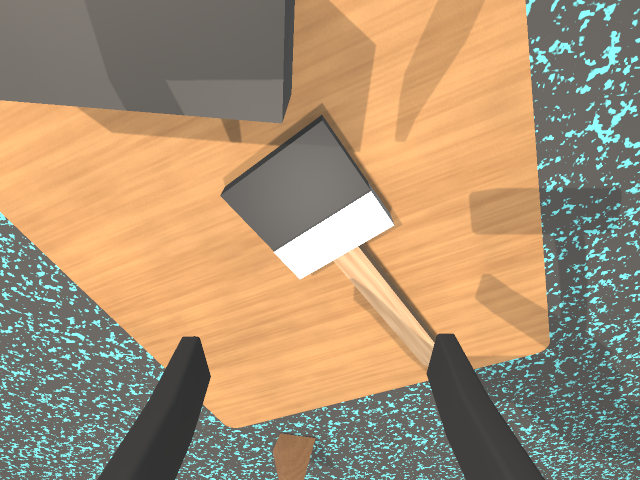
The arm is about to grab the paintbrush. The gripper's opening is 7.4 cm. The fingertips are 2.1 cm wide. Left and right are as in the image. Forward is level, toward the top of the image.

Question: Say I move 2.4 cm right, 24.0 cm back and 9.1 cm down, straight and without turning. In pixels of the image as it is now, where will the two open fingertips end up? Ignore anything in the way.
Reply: (304, 444) and (383, 443)

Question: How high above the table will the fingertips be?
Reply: 1.6 cm

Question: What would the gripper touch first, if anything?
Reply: Nothing
